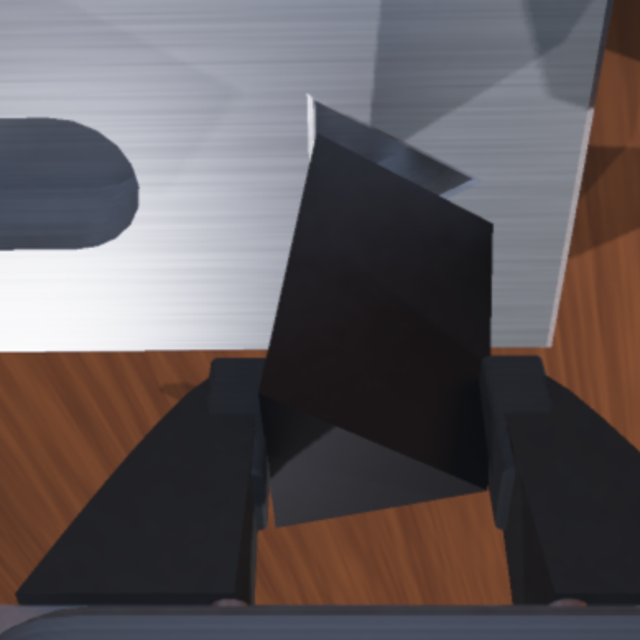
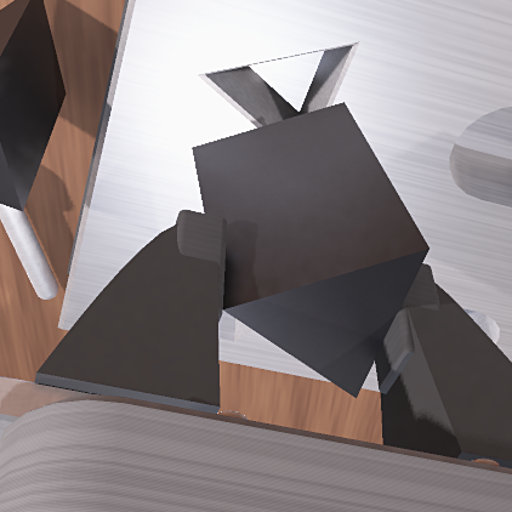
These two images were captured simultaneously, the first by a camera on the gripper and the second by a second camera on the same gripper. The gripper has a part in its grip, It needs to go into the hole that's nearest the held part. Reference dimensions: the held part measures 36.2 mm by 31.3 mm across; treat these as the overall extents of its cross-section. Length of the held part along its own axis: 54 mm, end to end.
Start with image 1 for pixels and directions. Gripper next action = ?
Tilt the part's tail end 8° right and 8° towards the camera, pivoting on its leading end. Move the part 1.2 mm left and 5.5 mm away from the camera. Then slide it straight in.
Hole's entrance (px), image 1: [367, 183]
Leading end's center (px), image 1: [376, 214]
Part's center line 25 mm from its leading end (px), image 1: [361, 319]
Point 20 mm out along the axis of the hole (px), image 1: [371, 242]
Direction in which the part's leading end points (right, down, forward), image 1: [0.14, -0.72, 0.67]
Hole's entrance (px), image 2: [286, 98]
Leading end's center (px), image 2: [277, 161]
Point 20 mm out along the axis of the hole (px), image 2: [289, 145]
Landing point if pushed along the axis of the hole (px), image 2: [276, 115]
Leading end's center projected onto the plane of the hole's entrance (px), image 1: [372, 158]
